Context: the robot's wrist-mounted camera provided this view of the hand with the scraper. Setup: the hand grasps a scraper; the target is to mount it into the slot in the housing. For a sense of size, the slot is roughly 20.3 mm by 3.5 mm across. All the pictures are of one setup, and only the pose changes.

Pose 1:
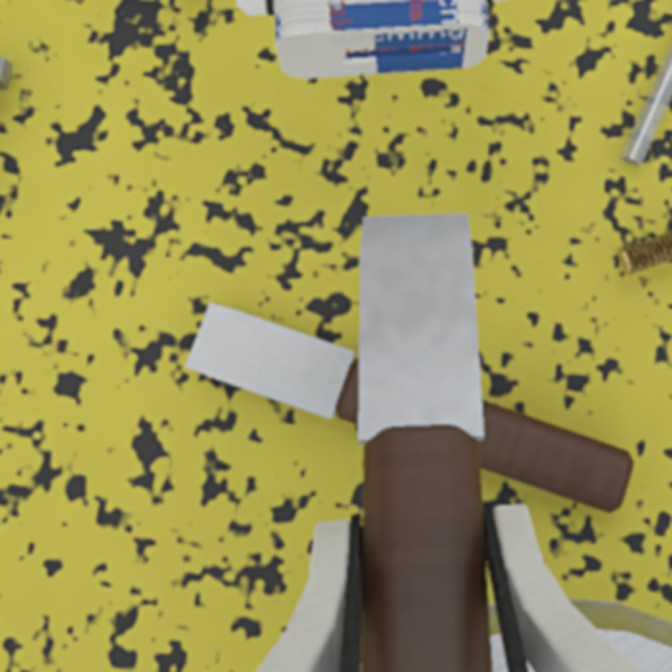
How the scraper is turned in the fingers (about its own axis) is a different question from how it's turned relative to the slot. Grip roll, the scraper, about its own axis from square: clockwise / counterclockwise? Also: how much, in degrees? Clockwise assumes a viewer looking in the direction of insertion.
0°
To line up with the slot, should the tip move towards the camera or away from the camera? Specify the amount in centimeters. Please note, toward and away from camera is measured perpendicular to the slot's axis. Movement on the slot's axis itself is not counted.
0.62 cm towards
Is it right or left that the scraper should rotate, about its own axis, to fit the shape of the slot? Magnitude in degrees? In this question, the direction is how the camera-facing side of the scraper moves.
1° right
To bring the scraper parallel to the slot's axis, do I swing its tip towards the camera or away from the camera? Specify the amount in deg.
20° towards
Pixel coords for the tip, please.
(415, 216)

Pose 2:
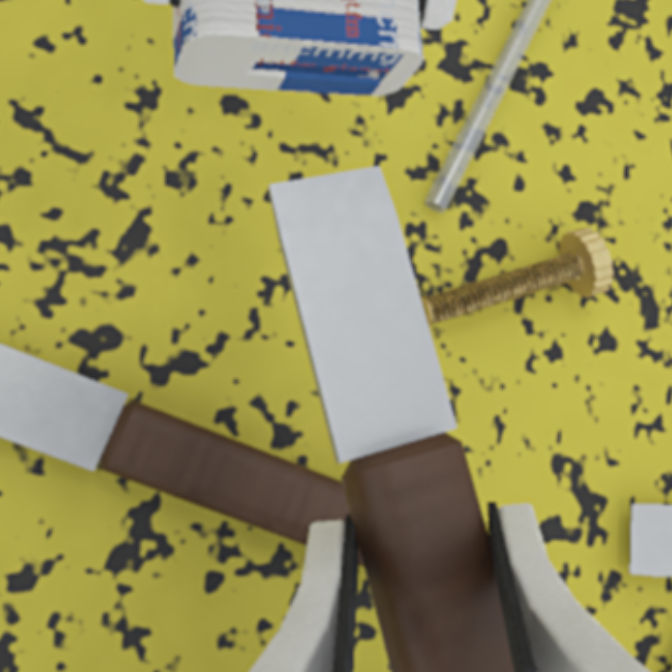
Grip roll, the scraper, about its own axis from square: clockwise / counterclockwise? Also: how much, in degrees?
22° clockwise
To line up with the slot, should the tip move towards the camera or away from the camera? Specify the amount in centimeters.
0.25 cm towards
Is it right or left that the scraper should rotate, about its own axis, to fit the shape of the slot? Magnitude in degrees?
1° left
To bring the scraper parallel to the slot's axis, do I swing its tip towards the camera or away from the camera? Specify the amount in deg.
4° away
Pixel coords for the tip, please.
(324, 176)

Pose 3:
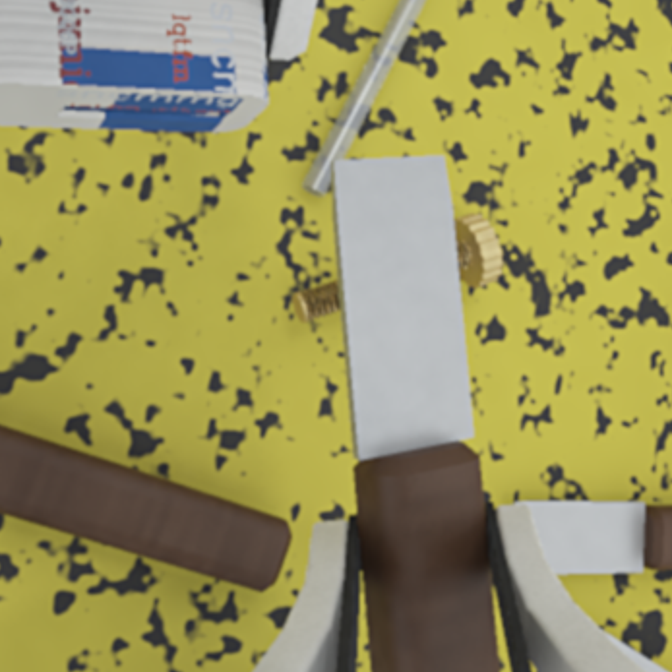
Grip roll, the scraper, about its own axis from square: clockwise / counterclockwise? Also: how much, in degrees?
28° clockwise
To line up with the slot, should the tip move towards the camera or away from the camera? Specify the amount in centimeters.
1.07 cm towards
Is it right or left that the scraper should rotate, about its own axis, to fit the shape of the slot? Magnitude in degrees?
4° left
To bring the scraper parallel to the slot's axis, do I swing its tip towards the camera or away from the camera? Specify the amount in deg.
8° away
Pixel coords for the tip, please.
(388, 158)

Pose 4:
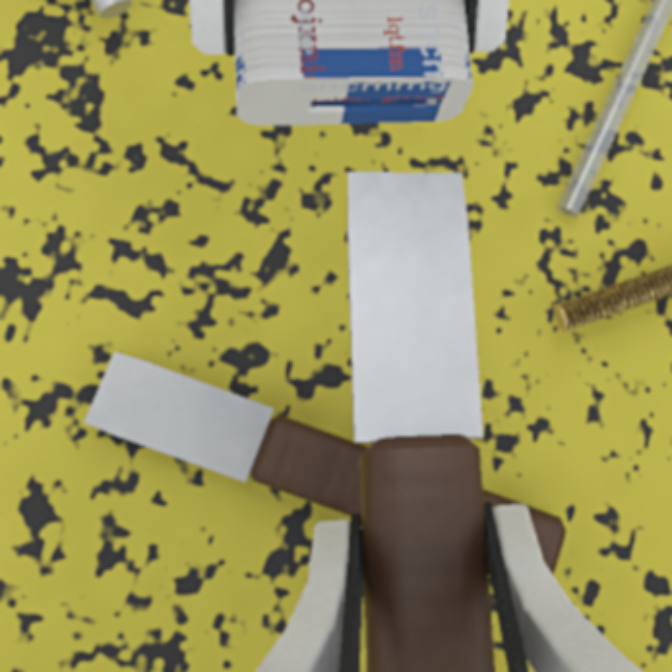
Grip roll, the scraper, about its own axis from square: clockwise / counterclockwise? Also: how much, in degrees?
9° clockwise
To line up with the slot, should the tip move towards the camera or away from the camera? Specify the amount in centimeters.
0.32 cm towards
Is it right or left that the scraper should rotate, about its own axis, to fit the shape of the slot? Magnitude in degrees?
1° left
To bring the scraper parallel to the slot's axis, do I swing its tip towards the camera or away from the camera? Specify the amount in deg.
2° towards
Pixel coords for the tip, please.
(405, 173)

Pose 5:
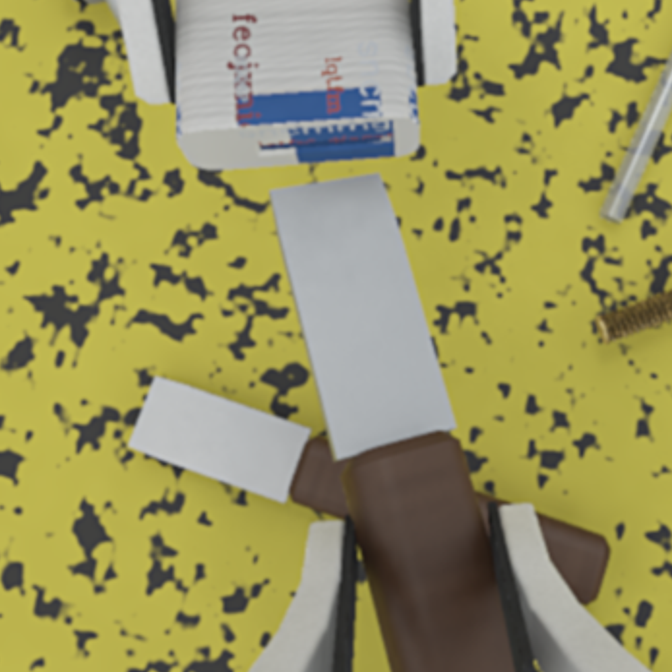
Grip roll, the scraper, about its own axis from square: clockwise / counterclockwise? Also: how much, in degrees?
19° clockwise
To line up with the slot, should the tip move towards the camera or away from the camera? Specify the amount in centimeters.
0.25 cm towards
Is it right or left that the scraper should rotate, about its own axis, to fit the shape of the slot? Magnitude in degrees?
19° left
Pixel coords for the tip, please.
(325, 182)

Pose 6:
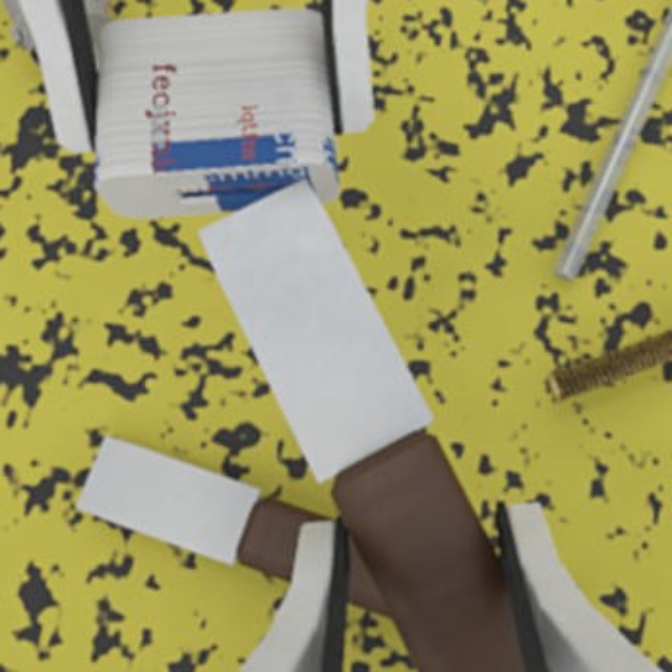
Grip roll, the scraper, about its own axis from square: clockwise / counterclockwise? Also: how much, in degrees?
1° clockwise
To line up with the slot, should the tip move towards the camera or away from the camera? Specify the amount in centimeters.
0.46 cm away
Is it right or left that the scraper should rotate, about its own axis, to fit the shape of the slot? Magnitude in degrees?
0°
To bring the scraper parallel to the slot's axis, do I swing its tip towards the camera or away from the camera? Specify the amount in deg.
3° away
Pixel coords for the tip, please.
(252, 205)

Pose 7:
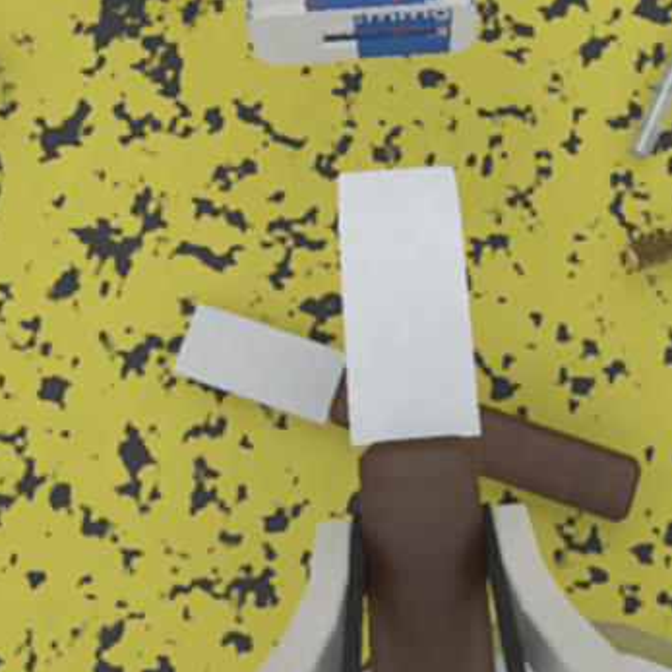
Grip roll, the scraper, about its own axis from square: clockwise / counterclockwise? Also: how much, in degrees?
0°
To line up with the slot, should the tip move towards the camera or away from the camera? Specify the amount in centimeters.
0.00 cm
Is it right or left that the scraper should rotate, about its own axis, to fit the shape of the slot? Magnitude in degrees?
0°
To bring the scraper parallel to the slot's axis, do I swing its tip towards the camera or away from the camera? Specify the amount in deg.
0°
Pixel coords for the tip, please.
(395, 170)

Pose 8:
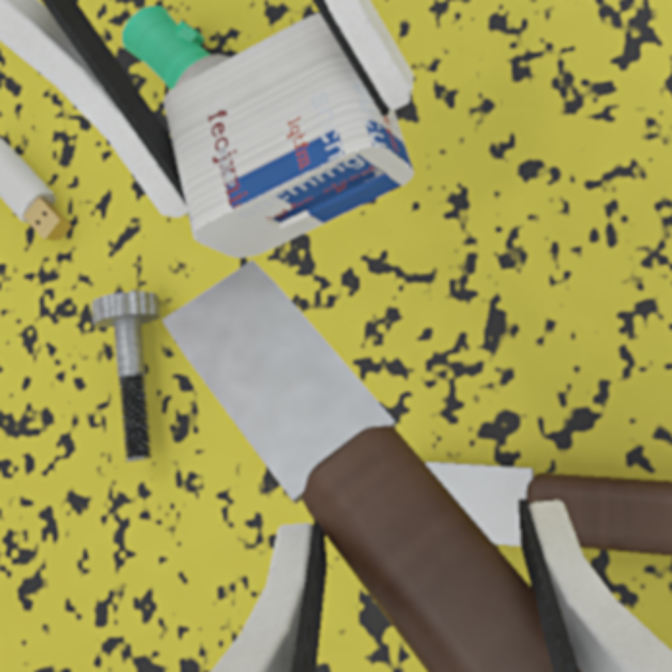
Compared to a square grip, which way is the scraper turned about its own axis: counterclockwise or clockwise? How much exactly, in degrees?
8° counterclockwise
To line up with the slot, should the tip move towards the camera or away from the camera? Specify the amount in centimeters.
1.21 cm towards
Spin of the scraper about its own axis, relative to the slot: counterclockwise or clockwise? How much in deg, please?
23° clockwise
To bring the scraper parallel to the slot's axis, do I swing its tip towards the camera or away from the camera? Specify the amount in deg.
17° towards
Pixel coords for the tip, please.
(208, 291)
